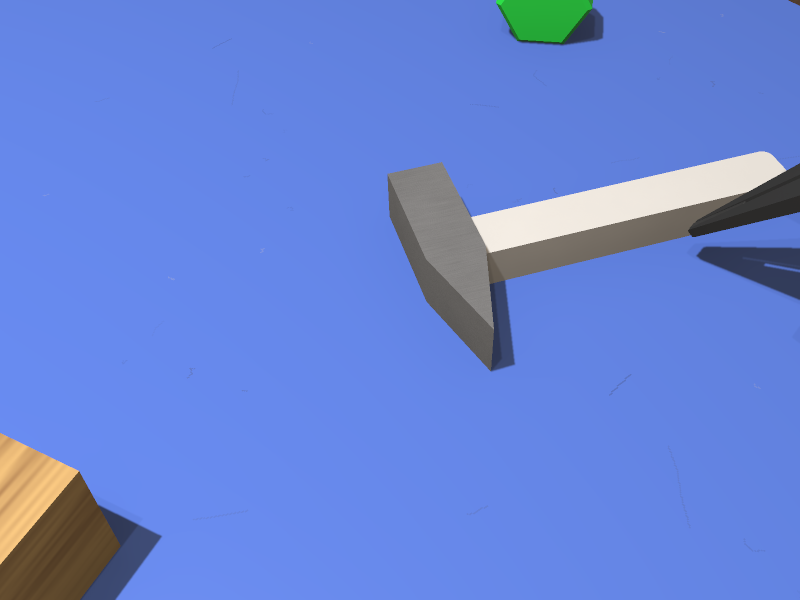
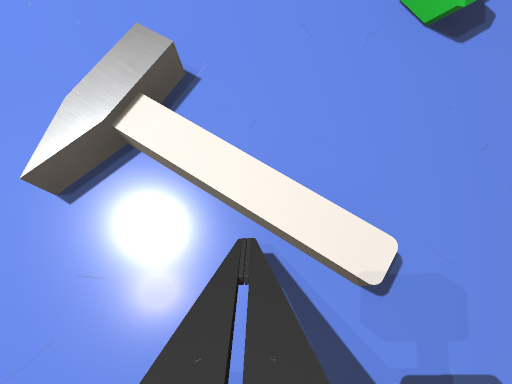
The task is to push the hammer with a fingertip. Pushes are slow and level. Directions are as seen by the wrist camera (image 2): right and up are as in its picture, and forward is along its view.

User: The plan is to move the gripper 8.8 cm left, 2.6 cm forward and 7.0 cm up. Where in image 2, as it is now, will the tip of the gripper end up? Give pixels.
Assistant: (110, 124)

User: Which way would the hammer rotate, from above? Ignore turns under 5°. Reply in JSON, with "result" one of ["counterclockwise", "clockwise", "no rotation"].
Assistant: {"result": "no rotation"}

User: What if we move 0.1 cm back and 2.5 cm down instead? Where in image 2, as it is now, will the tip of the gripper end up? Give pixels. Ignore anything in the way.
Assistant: (247, 288)

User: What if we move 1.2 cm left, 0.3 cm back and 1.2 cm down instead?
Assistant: (225, 264)
